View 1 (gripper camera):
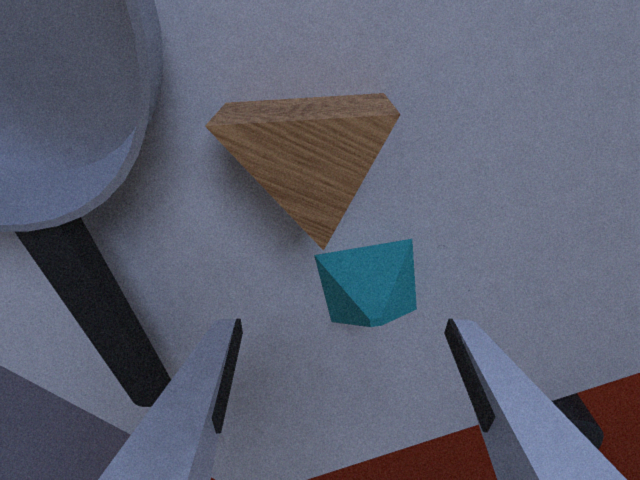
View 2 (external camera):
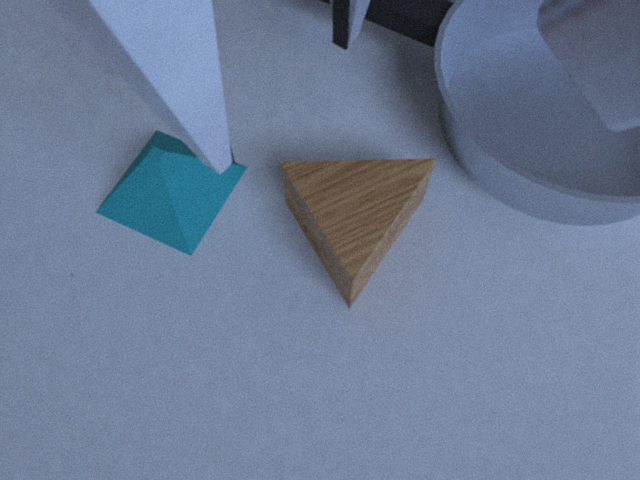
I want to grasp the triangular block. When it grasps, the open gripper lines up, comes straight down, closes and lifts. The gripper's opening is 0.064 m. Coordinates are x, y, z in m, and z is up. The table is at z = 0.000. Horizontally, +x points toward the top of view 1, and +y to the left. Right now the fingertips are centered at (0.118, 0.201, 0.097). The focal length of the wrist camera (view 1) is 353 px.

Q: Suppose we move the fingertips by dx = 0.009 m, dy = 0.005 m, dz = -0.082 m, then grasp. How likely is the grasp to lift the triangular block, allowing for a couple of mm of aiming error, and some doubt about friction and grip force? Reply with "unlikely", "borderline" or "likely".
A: borderline
